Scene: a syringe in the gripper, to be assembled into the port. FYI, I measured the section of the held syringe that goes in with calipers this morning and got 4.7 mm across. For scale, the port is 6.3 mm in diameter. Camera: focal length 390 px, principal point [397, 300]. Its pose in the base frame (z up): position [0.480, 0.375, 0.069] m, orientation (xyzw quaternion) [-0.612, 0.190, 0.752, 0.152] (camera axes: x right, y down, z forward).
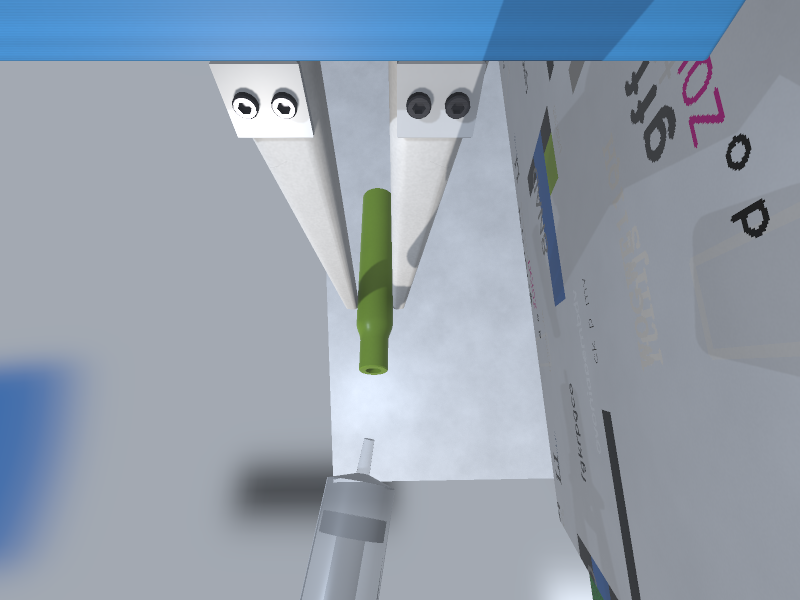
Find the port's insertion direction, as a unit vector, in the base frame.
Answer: [0.00, 1.00, 0.00]
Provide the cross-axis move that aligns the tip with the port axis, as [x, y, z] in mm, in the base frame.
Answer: [-1.1, 0.0, -0.5]
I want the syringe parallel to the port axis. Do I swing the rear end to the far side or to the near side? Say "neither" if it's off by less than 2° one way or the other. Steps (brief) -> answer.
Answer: If it were straight, the syringe would be seen about 81° from end-on
It's seen about 81° from end-on
Its rear end leans 81 - 81 = 0°
So: neither
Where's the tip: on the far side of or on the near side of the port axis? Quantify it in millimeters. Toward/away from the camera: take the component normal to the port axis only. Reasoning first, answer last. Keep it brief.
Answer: Tip at [369, 439], port at [373, 370]
Gap along the axis ≈ 26.0 mm
Pushed straight in, it lands at [371, 369]
Its miss has a component of 0.8 px to the near side
Scale that way ≈ 0.79 px/mm
Offset = 0.8 / 0.79 = 1.0 mm
So: Near side, 1.0 mm
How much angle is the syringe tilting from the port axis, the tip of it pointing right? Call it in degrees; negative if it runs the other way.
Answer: 9
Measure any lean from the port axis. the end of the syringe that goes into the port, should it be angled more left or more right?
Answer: left
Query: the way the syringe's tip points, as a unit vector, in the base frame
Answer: [-0.05, 0.99, -0.16]
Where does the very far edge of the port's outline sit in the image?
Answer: [373, 373]
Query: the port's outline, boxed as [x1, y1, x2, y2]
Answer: [365, 368, 381, 373]
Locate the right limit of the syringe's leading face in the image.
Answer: [374, 440]
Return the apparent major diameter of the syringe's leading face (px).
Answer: 10 px
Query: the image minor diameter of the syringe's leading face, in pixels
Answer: 2 px
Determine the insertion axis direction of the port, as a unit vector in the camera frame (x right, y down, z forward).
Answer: [0.00, -0.88, 0.47]
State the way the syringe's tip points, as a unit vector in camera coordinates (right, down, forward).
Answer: [0.16, -0.86, 0.48]
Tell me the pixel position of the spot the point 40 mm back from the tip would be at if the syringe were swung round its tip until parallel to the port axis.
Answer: [365, 573]
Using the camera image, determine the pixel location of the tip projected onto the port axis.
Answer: [371, 439]
